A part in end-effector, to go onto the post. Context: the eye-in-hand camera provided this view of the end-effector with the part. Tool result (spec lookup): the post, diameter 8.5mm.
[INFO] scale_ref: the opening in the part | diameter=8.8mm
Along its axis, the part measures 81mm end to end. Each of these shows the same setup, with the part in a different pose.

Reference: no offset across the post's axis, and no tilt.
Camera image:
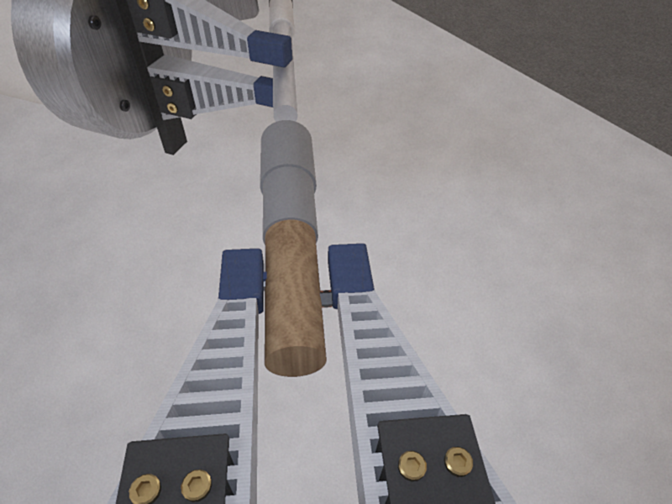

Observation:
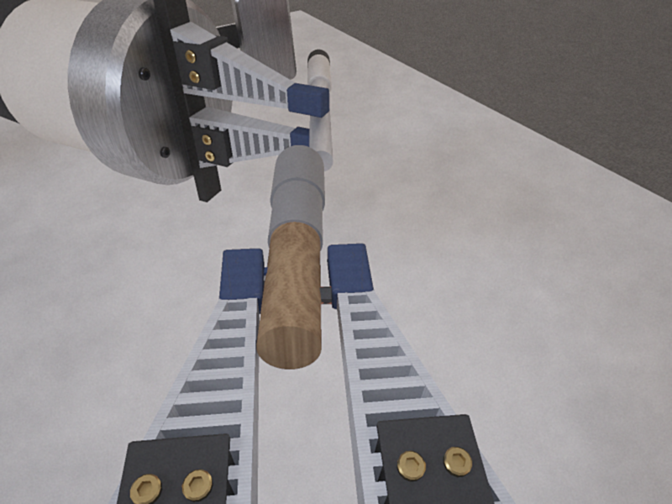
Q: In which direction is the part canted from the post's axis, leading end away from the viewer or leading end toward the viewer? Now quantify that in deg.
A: away, 3 degrees

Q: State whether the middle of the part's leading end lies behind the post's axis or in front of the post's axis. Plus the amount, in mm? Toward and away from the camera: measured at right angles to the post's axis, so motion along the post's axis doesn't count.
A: in front, 0.6 mm
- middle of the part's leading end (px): [299, 167]
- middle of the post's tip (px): [321, 161]

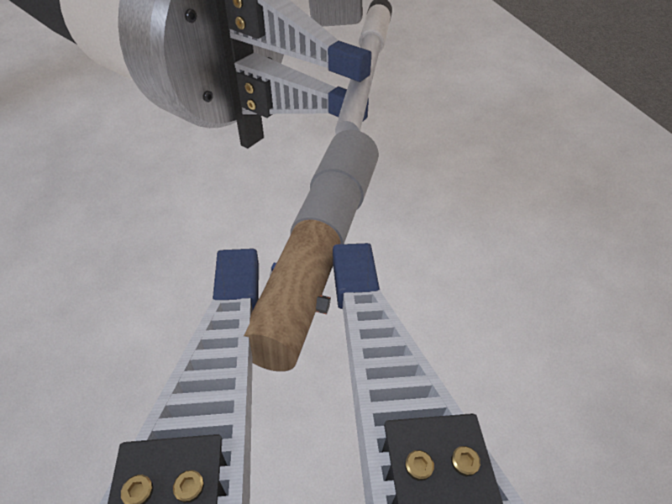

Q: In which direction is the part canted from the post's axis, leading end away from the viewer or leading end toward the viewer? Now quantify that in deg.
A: away, 2 degrees

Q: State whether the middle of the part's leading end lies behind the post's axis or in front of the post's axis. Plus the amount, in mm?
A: behind, 0.7 mm
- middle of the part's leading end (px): [354, 151]
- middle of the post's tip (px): [347, 131]

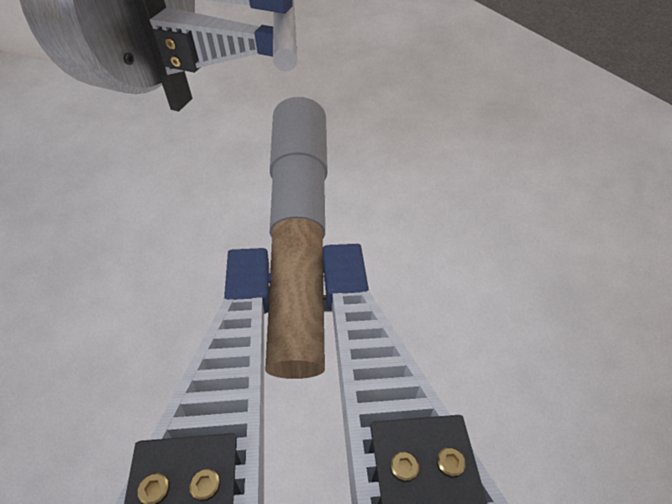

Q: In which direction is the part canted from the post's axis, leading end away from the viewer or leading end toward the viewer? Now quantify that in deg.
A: toward, 8 degrees

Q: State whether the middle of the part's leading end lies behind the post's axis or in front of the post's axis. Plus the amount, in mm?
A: behind, 2.3 mm
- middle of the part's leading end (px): [299, 117]
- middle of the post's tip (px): [285, 60]

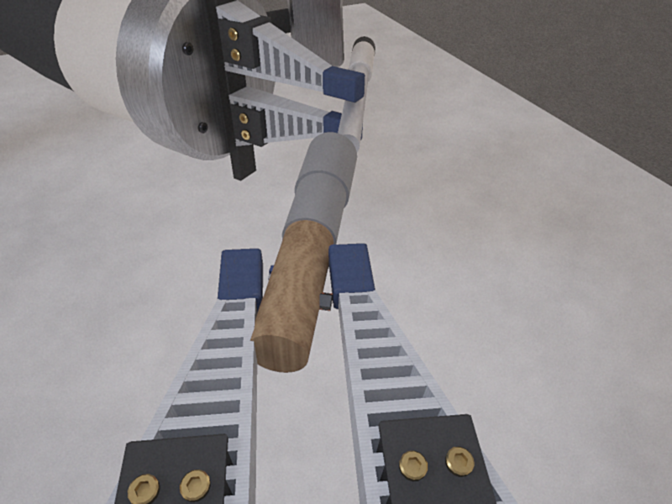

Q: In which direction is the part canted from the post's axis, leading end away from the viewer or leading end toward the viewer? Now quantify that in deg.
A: toward, 2 degrees

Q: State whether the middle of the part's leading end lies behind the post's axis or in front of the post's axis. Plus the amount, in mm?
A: in front, 0.4 mm
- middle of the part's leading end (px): [332, 154]
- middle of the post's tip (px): [347, 145]

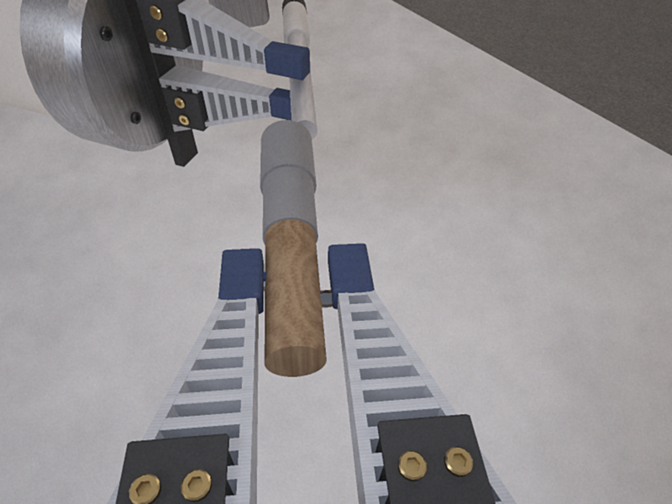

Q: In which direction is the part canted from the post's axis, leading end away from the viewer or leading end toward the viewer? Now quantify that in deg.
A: 0 degrees
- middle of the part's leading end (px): [286, 141]
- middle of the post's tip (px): [304, 131]

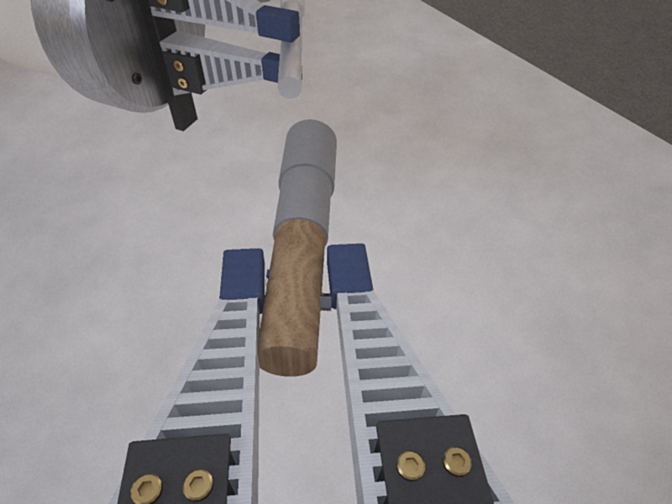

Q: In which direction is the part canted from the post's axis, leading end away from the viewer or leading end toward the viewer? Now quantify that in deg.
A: 0 degrees

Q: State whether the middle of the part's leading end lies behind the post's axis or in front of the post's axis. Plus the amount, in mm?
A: behind, 4.4 mm
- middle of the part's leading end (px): [311, 141]
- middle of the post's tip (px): [289, 87]

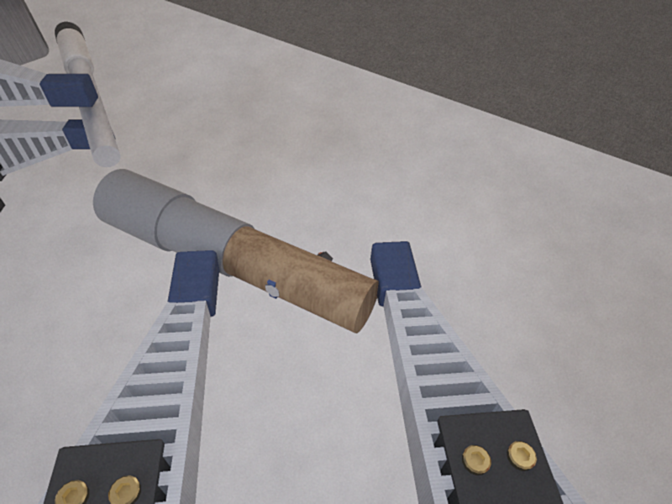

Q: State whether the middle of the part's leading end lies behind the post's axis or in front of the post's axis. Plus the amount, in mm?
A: in front, 5.5 mm
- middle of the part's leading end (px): [117, 196]
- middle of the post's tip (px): [106, 156]
